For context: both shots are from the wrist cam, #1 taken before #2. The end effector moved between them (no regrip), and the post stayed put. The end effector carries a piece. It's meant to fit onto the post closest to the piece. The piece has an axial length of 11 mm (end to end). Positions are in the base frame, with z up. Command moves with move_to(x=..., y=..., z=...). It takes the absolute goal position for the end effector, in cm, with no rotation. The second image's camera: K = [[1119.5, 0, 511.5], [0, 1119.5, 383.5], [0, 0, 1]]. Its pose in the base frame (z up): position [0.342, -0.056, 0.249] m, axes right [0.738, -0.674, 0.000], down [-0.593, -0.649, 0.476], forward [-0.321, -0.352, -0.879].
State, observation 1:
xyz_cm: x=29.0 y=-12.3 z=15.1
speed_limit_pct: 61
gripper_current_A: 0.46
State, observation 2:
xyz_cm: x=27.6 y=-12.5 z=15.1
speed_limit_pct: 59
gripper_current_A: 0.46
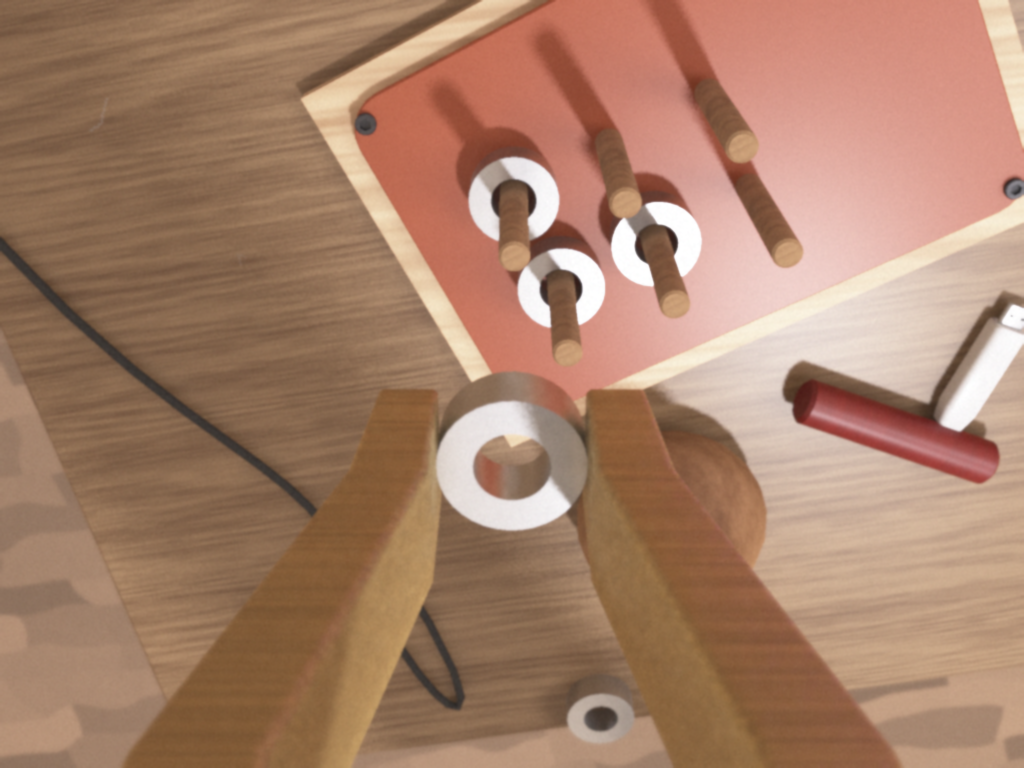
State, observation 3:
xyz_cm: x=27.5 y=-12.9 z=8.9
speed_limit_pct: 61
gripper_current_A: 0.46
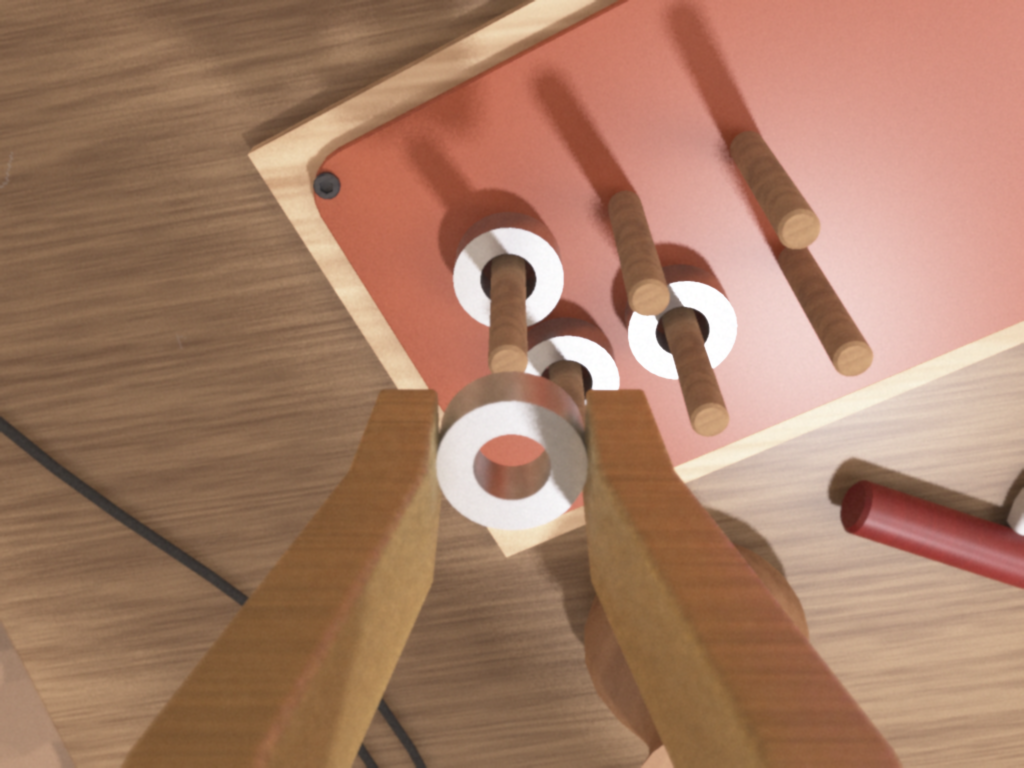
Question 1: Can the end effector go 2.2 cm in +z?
move_to(x=27.5, y=-12.9, z=11.1)

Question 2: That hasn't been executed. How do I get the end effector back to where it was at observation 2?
move_to(x=27.6, y=-12.5, z=15.1)
